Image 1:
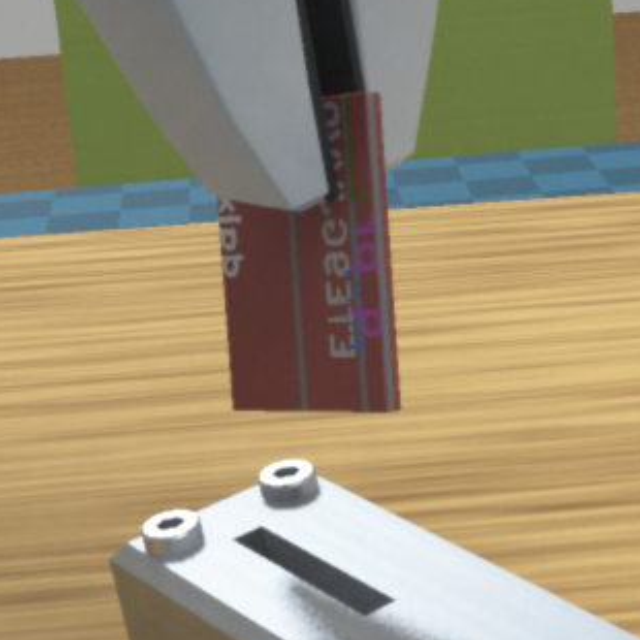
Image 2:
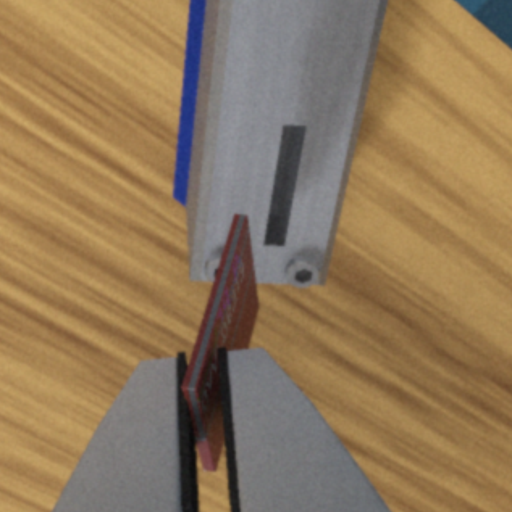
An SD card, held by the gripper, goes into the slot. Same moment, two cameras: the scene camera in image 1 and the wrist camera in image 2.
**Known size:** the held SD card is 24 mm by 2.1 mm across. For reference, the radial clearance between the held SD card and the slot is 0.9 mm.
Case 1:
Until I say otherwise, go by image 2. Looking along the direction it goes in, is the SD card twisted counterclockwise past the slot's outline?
Yes.

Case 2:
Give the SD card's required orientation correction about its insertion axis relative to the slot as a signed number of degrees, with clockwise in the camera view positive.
11°

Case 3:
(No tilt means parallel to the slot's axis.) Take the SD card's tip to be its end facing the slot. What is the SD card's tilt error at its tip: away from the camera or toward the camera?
The tip is off by 10° toward the camera.

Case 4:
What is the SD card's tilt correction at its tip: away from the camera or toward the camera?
The tip needs 10° away from the camera.

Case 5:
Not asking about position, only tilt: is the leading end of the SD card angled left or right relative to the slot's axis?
right

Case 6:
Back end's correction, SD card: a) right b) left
a

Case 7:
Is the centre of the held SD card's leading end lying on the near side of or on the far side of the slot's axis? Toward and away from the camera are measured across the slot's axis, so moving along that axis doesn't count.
far side

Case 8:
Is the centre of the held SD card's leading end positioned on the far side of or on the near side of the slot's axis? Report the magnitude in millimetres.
3.4 mm to the far side
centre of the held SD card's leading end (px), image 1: (314, 411)
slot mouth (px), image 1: (310, 568)
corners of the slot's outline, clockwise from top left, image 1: (230, 539), (261, 525), (397, 600), (365, 616)
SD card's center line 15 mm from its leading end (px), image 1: (304, 267)
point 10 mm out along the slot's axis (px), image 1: (293, 483)
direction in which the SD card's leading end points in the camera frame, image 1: [0.06, 1.00, 0.07]
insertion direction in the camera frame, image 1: [0.13, 0.90, 0.41]
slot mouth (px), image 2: (284, 188)
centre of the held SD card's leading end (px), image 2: (247, 261)
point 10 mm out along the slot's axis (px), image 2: (290, 223)
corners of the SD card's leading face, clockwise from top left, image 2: (234, 212), (247, 214), (259, 306), (247, 304)
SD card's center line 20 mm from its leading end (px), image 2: (219, 363)
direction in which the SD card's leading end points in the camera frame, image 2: [0.21, -0.75, 0.63]
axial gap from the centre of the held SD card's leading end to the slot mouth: 14.0 mm
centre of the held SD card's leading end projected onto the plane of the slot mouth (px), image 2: (241, 210)
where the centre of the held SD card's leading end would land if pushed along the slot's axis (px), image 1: (337, 528)

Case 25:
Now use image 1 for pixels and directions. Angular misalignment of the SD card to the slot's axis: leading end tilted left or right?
left
